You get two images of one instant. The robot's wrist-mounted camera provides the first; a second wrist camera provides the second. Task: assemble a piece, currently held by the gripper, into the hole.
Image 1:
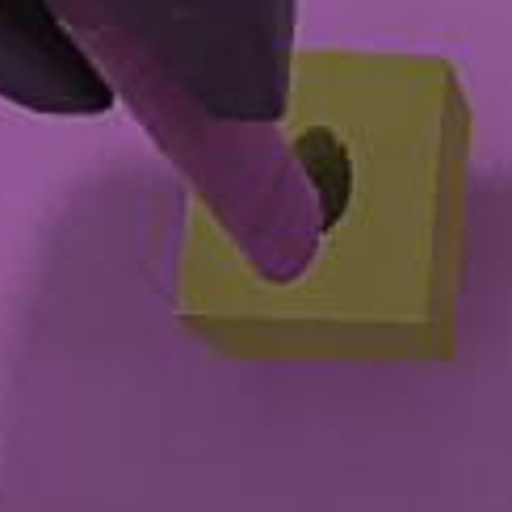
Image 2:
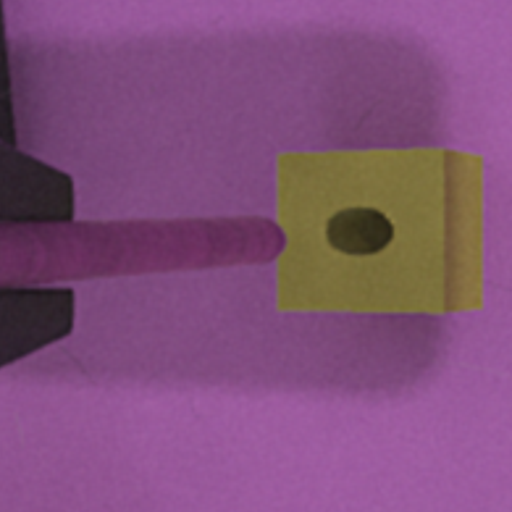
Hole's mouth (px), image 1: (313, 182)
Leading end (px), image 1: (283, 226)
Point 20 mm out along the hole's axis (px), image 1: (232, 65)
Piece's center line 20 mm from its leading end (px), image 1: (204, 111)
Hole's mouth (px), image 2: (358, 231)
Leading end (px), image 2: (253, 240)
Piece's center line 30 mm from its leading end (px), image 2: (33, 252)
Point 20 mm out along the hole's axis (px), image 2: (252, 227)
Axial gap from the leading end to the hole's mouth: 9.7 mm
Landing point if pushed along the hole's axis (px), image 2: (304, 241)
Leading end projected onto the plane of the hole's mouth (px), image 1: (319, 273)

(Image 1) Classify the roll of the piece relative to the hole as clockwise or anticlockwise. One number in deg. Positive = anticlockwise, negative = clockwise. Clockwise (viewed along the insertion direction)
0

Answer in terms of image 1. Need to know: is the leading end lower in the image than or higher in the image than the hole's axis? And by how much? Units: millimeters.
Lower, 7.2 mm

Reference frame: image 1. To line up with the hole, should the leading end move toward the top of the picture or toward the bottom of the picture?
Up

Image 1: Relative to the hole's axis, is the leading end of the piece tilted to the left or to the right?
Left

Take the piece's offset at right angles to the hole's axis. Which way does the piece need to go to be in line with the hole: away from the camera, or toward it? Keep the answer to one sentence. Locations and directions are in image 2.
It needs to go toward the camera.

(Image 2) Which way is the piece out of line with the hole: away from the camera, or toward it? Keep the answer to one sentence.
It is out of line away from the camera.
